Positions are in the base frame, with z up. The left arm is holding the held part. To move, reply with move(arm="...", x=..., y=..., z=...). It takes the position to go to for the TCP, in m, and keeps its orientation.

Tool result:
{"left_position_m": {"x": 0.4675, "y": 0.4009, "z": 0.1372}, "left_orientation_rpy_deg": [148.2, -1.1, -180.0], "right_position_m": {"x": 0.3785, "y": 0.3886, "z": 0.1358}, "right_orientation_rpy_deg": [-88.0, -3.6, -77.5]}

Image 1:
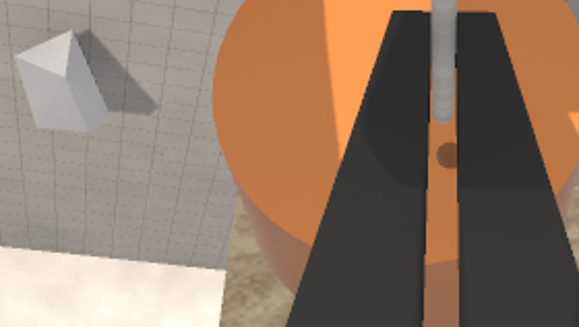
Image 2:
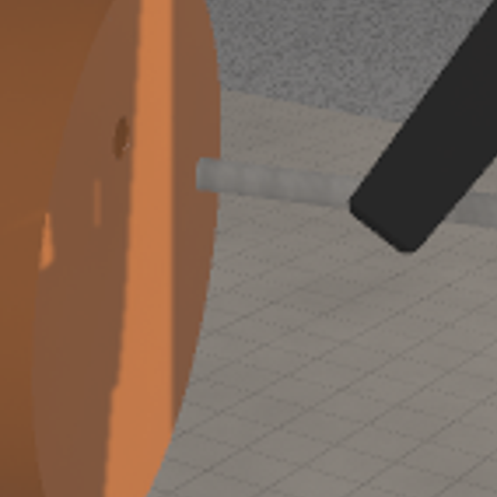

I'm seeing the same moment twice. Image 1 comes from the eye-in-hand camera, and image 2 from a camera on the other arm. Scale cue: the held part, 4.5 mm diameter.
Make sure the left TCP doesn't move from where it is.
move(arm="left", x=0.4675, y=0.4009, z=0.1372)
